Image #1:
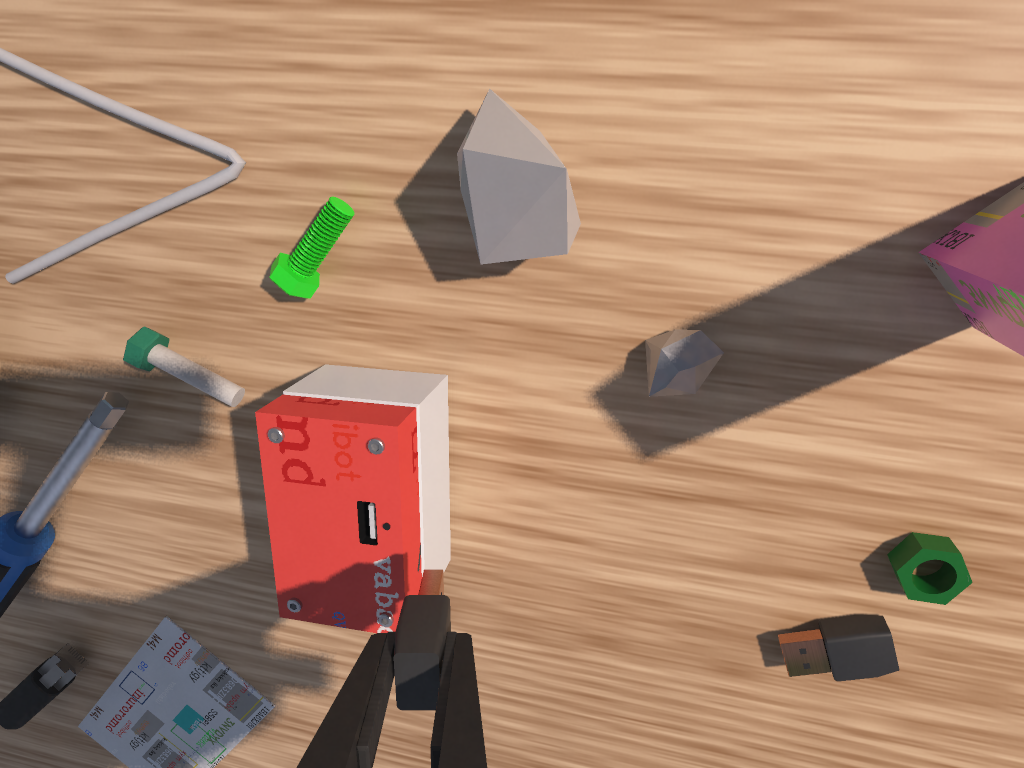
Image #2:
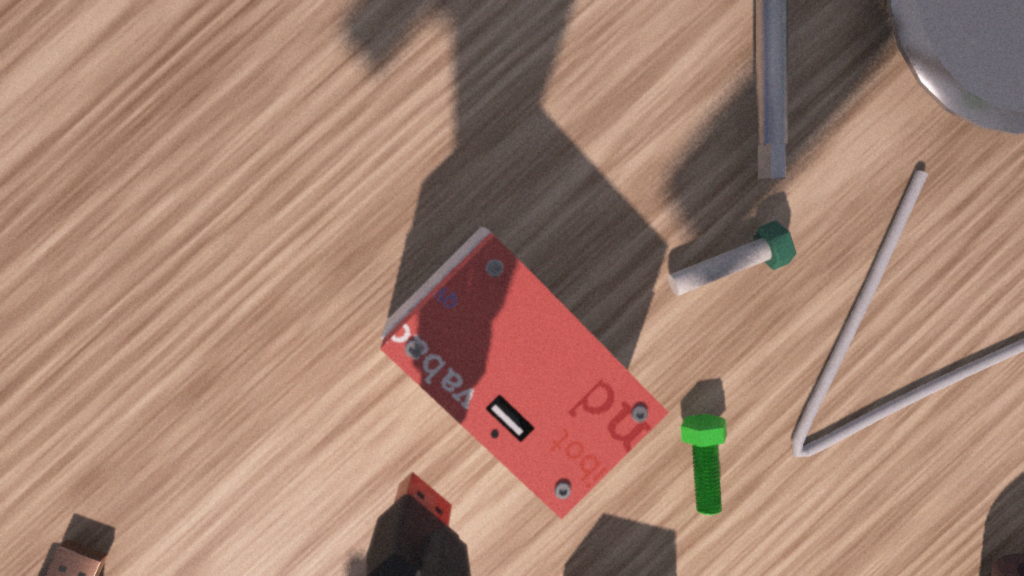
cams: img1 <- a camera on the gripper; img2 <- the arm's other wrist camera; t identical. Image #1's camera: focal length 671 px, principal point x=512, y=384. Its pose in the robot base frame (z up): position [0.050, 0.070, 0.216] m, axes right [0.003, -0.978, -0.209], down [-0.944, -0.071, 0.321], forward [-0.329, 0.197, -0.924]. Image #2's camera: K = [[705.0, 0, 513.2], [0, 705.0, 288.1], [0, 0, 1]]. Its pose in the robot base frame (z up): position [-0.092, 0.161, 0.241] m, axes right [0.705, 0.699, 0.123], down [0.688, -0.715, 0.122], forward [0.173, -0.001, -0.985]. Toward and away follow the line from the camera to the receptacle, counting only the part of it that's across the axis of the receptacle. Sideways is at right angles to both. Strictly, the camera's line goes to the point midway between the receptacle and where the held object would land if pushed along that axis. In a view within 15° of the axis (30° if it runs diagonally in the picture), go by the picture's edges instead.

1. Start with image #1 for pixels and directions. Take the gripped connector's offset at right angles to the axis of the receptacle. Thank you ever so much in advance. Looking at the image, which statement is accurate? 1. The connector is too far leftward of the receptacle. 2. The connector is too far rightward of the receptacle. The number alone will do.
2
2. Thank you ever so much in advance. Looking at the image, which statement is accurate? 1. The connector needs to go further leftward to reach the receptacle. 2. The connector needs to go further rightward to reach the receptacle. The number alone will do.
1
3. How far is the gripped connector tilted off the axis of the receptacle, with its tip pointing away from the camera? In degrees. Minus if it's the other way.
8
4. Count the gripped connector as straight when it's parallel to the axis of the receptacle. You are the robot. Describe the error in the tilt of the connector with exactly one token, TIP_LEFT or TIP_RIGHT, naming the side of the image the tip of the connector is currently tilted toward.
TIP_LEFT
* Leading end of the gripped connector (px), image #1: x=434, y=591
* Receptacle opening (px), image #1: x=367, y=523
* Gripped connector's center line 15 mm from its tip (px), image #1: x=426, y=633
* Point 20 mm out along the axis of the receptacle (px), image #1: x=331, y=568
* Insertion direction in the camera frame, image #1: [0.21, -0.32, 0.92]
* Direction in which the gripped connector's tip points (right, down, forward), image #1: [0.00, -0.29, 0.96]
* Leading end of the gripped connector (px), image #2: x=425, y=494
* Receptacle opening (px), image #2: x=510, y=418
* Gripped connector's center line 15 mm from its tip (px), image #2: x=416, y=537
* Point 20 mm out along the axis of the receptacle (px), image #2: x=521, y=446
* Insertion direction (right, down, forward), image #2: [-0.12, -0.12, 0.98]
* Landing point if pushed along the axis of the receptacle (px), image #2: x=425, y=468
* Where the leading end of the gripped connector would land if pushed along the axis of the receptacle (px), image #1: x=453, y=555
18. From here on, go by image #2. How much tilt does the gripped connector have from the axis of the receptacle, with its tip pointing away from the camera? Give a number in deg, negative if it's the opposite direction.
-9
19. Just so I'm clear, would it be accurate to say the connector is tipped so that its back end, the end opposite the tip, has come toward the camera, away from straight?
No
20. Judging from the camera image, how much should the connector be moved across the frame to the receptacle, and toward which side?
22 mm toward the right
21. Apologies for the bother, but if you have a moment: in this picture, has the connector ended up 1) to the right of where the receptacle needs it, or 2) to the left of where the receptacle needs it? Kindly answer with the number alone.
2
